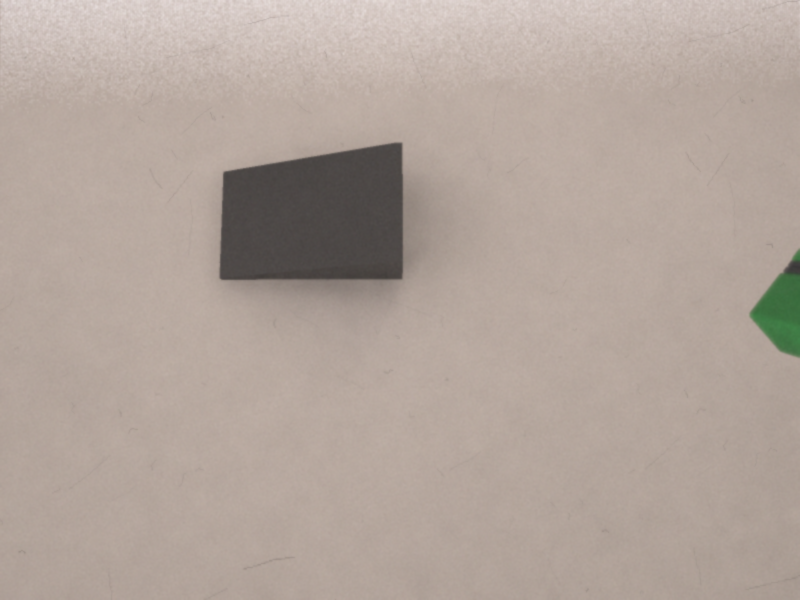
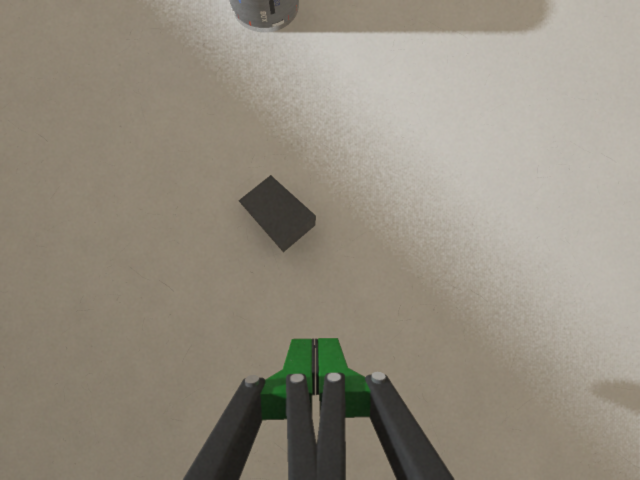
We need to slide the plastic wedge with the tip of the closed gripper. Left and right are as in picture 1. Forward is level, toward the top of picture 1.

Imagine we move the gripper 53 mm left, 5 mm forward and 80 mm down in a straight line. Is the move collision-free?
Yes.
